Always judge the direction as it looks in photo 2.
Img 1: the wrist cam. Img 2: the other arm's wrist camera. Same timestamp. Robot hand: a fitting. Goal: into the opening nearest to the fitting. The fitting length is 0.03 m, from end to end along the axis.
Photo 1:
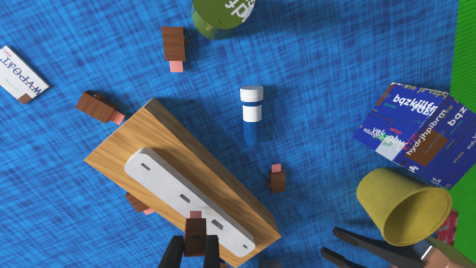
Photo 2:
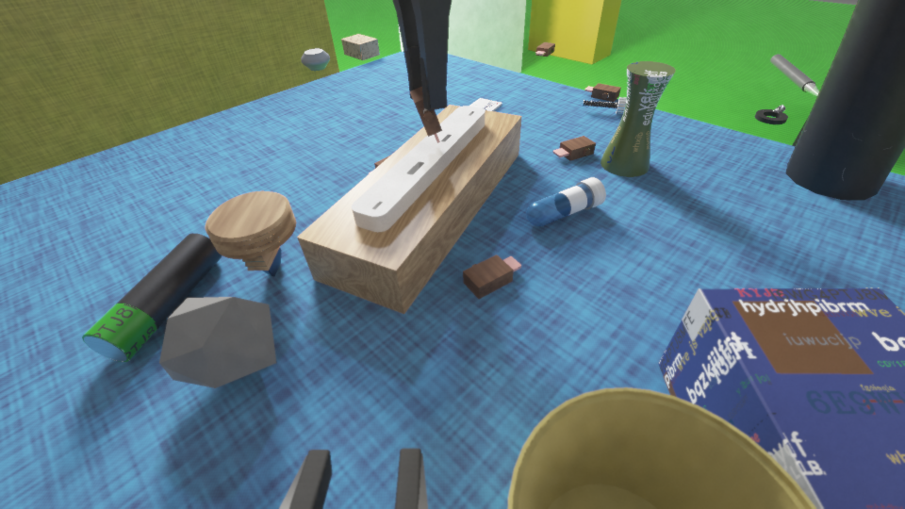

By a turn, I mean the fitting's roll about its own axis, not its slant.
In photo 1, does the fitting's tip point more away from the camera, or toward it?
Away

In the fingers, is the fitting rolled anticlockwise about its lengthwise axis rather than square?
No
